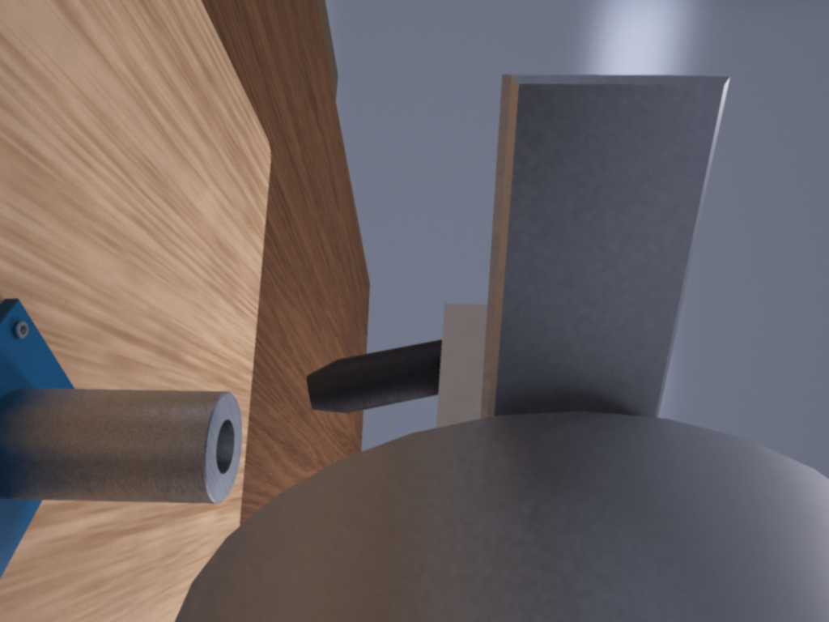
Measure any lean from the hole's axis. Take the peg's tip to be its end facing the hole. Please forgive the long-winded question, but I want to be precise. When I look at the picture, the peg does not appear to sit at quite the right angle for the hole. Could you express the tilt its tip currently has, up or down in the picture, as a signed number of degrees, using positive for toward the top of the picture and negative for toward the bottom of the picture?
-13°
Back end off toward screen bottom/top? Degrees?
Toward screen top, 13°
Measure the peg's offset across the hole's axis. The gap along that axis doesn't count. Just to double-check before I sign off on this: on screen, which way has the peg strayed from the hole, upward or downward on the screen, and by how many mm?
Upward, 13.1 mm
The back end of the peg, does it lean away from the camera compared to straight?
Yes
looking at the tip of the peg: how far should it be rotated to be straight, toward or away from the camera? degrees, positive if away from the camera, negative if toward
+6°
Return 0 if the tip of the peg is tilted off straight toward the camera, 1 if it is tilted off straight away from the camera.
0
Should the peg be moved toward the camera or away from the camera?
away from the camera
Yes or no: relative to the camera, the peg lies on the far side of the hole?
No
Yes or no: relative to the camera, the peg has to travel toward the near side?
No
